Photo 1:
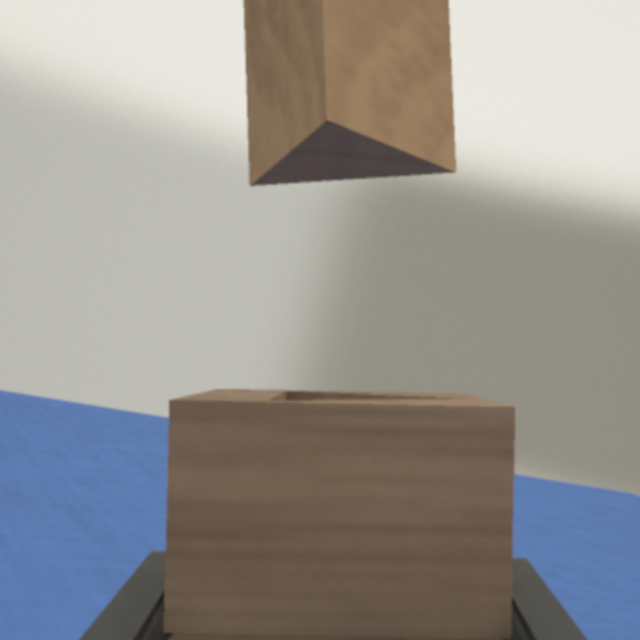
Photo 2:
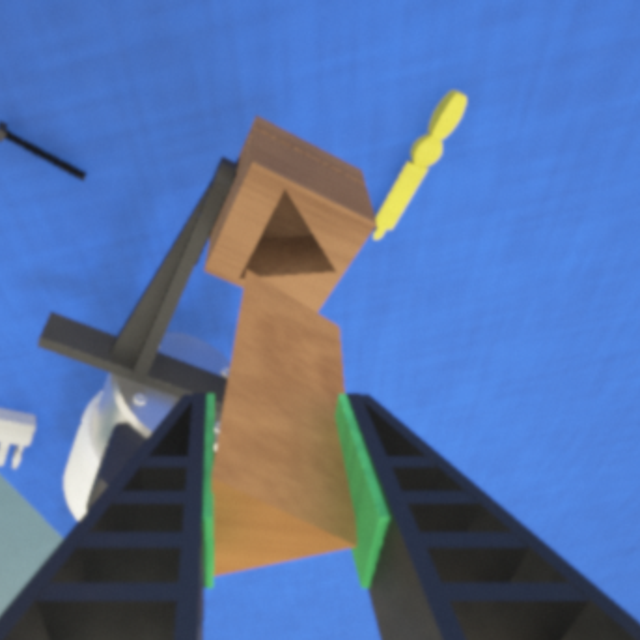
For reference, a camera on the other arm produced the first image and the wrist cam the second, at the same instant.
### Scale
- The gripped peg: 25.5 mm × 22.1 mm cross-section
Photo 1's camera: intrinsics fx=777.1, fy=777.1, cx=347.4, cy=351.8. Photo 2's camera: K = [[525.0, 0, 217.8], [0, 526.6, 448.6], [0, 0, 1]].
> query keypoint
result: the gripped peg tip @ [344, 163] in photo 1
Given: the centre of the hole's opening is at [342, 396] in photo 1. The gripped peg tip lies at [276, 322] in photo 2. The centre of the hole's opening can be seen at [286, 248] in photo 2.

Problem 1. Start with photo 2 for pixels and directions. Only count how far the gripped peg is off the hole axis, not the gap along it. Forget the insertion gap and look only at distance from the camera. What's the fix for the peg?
Move it toward the camera.
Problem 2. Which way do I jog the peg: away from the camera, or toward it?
toward
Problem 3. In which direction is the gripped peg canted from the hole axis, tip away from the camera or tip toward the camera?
away
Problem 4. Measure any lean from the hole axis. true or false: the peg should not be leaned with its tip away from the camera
true
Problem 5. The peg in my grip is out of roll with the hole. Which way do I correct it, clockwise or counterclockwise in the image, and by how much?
Clockwise, by 23°.
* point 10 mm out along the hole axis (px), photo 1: [344, 312]
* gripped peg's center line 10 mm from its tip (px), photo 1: [341, 75]
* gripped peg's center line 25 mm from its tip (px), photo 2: [271, 389]
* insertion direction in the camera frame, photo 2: [0.07, -0.74, 0.67]
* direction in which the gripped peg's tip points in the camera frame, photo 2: [0.12, -0.71, 0.70]
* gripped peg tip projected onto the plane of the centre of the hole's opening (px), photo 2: [276, 264]
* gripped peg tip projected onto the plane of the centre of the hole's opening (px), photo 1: [339, 398]
